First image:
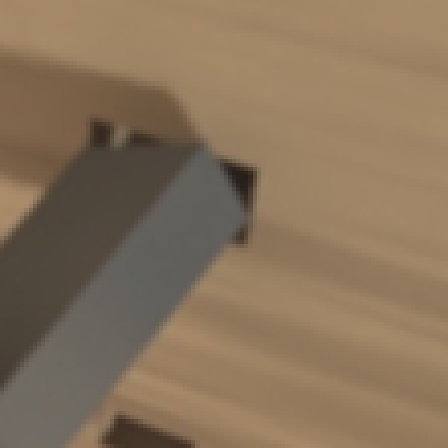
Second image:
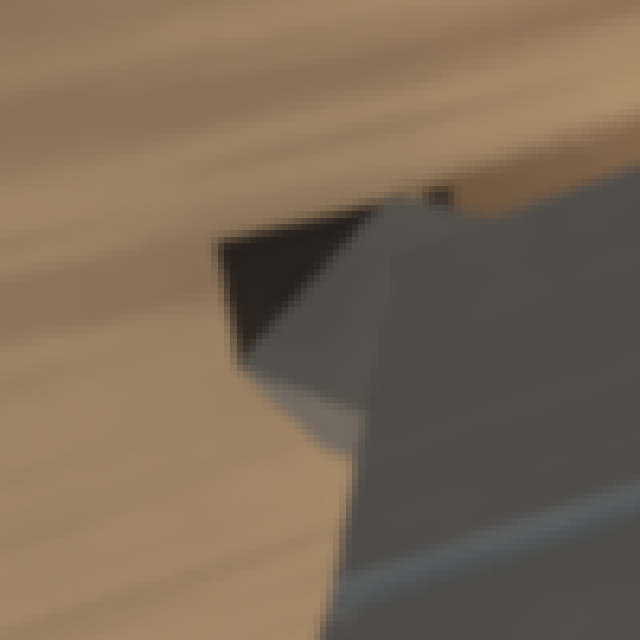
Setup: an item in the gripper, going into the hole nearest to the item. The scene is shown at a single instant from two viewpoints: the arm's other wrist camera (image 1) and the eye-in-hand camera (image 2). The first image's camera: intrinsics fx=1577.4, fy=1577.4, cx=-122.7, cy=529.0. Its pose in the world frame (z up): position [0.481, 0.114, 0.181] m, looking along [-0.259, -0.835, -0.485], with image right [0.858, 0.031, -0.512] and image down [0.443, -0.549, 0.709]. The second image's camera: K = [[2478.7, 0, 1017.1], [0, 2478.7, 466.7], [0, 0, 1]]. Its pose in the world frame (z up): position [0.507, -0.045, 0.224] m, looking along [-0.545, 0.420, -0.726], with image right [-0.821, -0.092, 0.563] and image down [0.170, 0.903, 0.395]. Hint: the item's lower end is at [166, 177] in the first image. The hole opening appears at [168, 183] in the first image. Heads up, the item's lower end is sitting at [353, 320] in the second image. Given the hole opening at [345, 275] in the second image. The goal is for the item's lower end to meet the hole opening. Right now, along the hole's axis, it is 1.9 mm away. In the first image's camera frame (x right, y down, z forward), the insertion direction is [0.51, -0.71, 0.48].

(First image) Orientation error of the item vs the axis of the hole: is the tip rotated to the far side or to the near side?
Near side
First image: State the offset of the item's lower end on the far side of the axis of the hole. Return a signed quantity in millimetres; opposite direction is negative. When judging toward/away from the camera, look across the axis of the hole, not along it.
-2.3
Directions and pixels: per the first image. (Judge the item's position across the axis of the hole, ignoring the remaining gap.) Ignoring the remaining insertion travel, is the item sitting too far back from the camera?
No.
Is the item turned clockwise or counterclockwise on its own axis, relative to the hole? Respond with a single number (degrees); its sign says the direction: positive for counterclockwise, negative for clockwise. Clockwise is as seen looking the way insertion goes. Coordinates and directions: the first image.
31
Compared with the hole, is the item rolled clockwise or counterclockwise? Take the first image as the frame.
Counterclockwise
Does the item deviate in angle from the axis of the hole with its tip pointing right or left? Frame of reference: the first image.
Right
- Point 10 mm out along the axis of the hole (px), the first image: [118, 254]
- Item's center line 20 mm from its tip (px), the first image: [32, 341]
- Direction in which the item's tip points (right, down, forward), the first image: [0.61, -0.74, 0.28]
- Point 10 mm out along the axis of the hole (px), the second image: [405, 330]
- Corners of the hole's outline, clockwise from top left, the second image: [214, 240], [451, 183], [467, 308], [238, 370]
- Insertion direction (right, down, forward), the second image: [-0.56, -0.40, 0.73]
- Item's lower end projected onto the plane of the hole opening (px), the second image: [342, 309]
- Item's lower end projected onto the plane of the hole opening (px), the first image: [175, 164]
